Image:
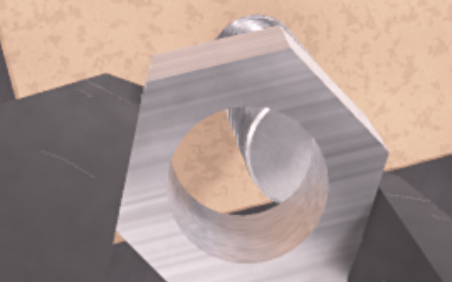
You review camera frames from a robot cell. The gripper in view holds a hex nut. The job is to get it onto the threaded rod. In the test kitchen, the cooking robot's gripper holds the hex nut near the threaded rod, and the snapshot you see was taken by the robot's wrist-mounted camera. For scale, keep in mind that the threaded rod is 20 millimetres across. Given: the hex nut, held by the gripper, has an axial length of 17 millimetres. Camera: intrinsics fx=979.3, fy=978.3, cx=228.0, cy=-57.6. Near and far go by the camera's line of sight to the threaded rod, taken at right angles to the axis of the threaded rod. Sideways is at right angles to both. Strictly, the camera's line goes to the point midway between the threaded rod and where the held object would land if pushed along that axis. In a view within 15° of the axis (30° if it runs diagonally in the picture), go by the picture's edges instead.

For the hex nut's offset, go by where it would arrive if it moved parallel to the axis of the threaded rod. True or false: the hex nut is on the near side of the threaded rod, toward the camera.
True

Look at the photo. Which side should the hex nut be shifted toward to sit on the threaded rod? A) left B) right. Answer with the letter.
B

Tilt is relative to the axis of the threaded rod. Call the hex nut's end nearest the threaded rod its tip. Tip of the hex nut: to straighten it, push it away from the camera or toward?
Toward

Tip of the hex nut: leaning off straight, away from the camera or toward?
Away

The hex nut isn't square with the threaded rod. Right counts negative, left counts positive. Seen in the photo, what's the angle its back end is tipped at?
3°

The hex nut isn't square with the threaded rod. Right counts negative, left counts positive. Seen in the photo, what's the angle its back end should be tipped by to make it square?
-3°

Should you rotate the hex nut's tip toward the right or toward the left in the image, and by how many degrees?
Toward the left, 3°
